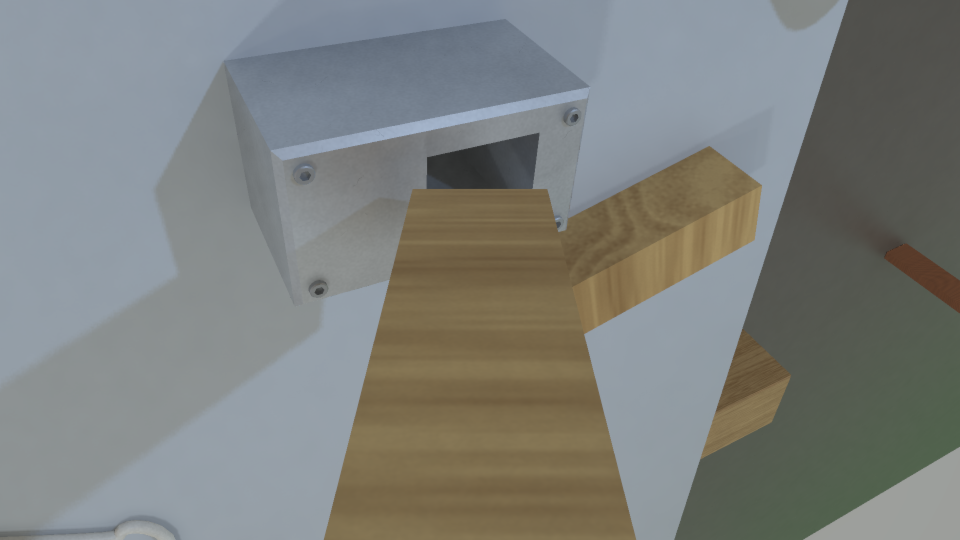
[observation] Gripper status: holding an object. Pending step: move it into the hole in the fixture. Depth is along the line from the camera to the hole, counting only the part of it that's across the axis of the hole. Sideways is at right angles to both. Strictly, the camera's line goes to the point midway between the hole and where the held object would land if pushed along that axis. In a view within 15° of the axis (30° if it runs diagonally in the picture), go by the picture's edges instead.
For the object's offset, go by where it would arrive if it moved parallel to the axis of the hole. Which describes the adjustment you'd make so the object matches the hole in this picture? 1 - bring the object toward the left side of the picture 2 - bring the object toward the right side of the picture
2
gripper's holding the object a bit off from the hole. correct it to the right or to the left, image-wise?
to the right
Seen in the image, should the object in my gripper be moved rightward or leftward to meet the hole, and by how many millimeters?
Rightward, 8 mm
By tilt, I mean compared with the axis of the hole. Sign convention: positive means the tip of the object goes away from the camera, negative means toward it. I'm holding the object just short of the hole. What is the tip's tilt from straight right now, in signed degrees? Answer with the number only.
29
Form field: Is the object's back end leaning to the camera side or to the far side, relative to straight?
The back end leans 29° to the camera side.
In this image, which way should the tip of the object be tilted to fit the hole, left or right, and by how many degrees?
Left, 13 degrees
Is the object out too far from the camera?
No
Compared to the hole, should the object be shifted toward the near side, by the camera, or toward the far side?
Toward the far side, 6 mm.
